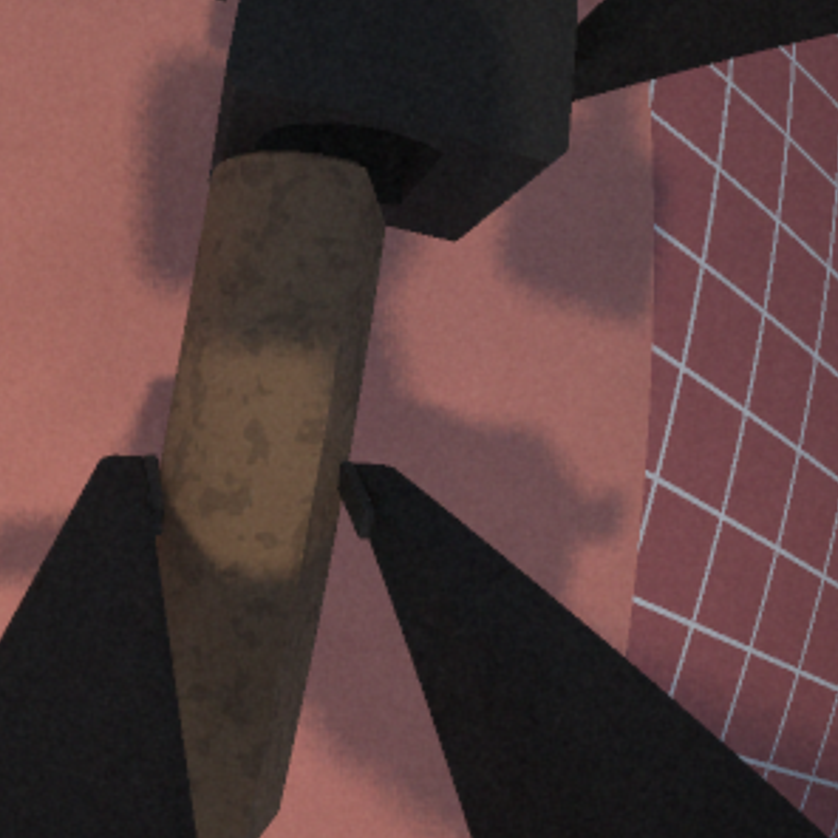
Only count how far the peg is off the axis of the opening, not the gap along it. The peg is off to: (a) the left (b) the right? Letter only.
a
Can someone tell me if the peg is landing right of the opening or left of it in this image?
It's landing left of it.
